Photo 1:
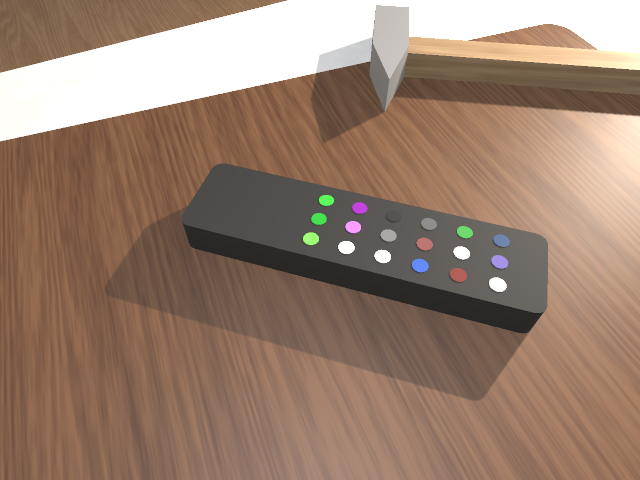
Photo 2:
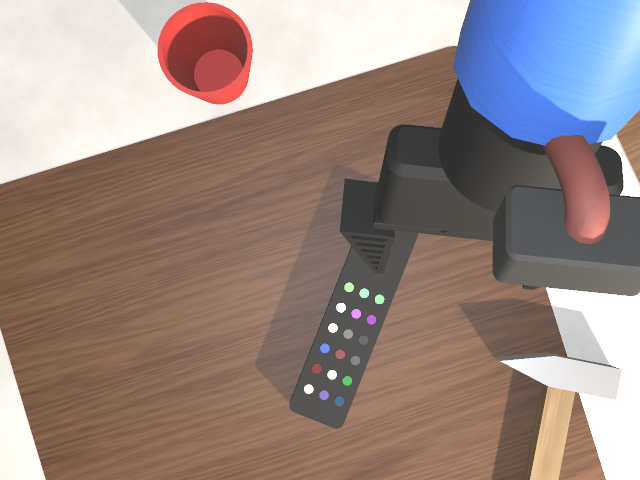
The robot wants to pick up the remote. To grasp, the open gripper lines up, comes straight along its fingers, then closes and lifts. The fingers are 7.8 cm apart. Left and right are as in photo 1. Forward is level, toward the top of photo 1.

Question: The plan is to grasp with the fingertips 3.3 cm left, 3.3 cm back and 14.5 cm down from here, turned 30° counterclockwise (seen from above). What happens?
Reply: It slips out as the fingers close.
